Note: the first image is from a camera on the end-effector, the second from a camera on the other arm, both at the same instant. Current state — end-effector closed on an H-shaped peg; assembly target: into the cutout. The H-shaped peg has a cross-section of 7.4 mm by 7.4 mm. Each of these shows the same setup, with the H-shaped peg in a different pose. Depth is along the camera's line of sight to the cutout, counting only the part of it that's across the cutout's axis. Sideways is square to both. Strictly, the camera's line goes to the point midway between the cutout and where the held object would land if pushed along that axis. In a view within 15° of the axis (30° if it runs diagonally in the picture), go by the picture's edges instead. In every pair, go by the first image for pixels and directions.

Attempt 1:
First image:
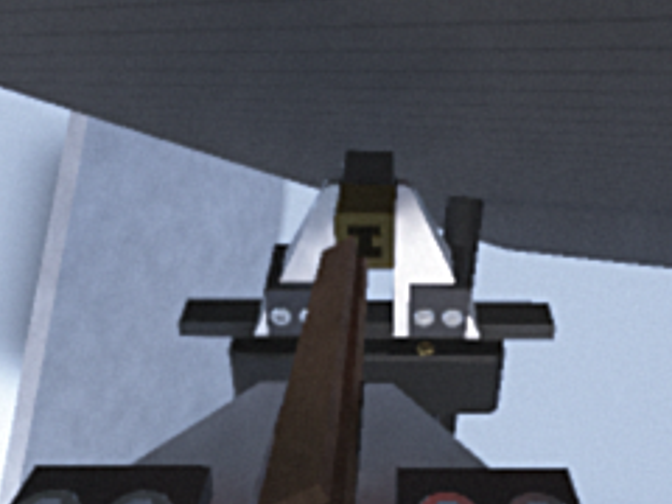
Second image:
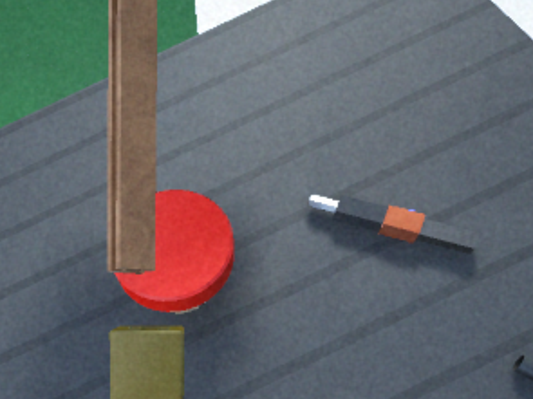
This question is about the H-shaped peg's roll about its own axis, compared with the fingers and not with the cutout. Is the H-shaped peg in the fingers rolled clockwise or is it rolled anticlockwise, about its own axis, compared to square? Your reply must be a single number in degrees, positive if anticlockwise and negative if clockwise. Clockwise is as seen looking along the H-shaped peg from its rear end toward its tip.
28.4

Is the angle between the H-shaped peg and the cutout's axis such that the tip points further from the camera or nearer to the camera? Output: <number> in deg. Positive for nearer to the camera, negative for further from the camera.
-4.5
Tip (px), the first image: [345, 257]
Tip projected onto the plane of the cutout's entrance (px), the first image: [348, 237]
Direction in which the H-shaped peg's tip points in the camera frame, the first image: [-0.01, -0.25, 0.97]
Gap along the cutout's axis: 11.3 mm

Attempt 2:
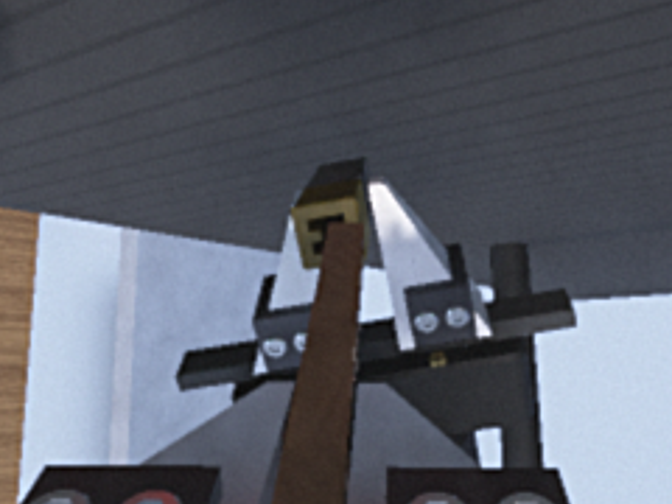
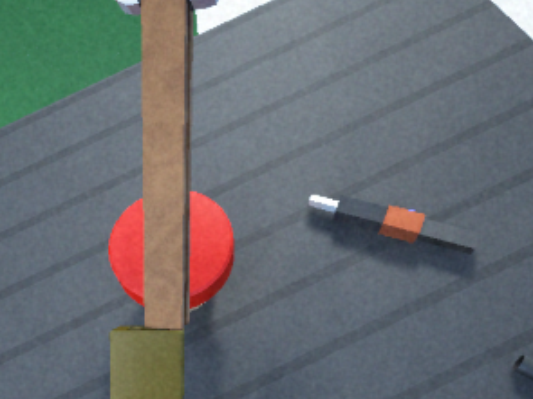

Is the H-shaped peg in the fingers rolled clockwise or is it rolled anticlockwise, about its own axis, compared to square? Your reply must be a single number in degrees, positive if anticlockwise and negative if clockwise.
0.0

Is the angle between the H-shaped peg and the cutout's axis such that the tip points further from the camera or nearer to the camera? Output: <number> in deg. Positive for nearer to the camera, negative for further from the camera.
5.9
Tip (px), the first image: [346, 238]
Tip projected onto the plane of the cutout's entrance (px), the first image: [347, 238]
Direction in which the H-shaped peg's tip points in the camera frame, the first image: [-0.01, -0.32, 0.95]
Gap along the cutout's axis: 0.7 mm

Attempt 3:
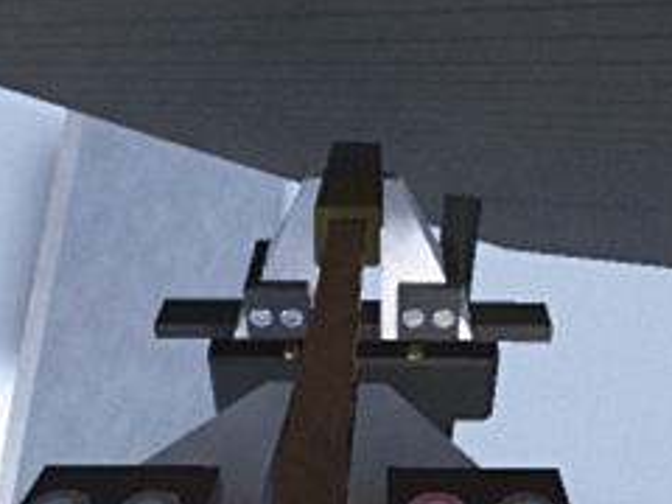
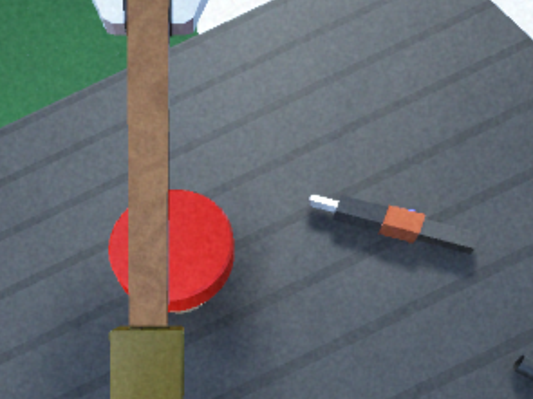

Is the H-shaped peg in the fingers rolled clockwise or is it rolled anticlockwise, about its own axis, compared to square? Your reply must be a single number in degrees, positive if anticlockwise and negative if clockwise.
0.0

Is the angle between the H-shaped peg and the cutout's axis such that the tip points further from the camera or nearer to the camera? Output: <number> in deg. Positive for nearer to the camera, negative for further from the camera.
0.0
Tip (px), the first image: [346, 238]
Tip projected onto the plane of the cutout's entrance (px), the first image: [347, 237]
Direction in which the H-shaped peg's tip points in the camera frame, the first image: [-0.01, -0.32, 0.95]
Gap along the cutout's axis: 0.7 mm

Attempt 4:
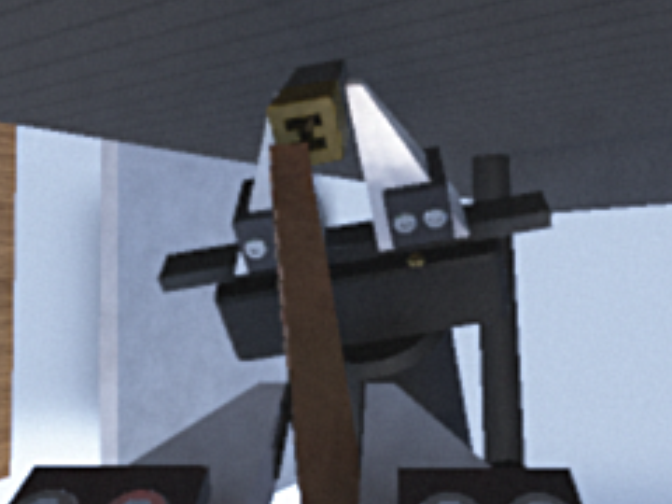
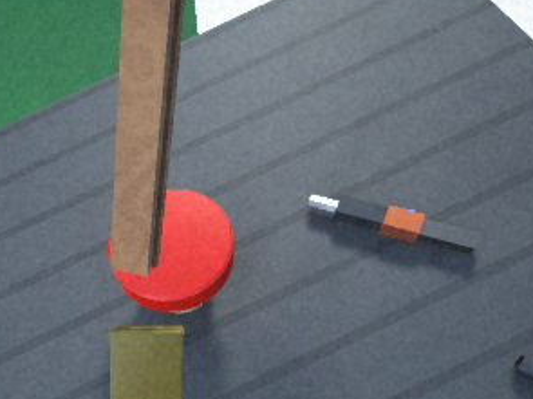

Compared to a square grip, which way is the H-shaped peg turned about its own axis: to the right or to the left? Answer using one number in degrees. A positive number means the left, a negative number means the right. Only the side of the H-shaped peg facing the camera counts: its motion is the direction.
-5.0

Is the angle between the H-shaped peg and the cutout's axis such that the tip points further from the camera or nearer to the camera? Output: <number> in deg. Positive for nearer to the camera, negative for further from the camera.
14.5
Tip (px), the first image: [287, 159]
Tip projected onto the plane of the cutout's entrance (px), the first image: [295, 143]
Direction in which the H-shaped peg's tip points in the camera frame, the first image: [-0.19, -0.62, 0.76]
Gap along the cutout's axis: 12.0 mm

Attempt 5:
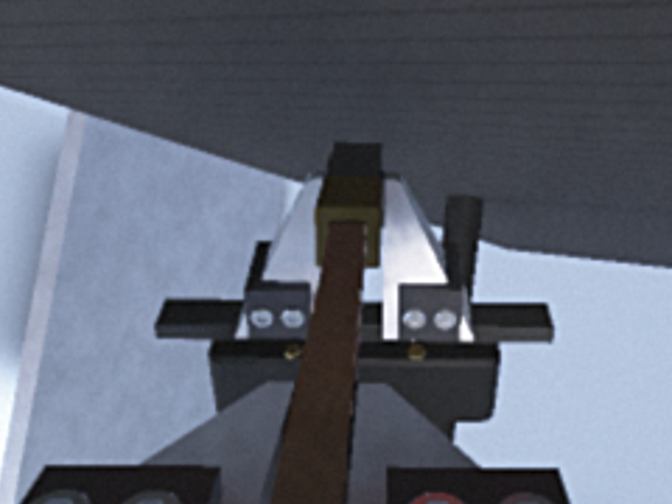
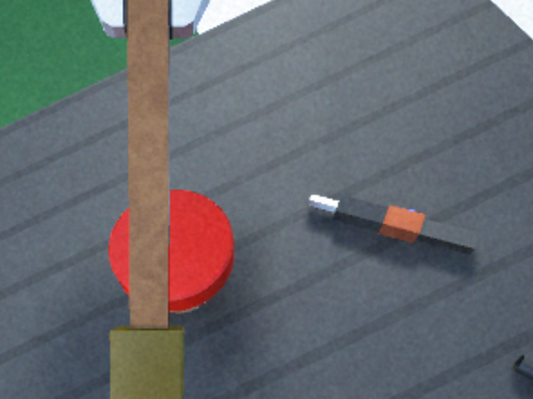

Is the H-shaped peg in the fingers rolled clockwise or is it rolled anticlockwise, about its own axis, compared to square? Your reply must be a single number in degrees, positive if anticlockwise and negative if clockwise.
0.0

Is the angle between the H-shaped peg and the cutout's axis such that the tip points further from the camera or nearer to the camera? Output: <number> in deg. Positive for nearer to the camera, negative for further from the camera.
0.0
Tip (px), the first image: [348, 238]
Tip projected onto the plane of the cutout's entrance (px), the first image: [348, 238]
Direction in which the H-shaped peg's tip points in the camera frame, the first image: [-0.01, -0.32, 0.95]
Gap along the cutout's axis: 0.2 mm
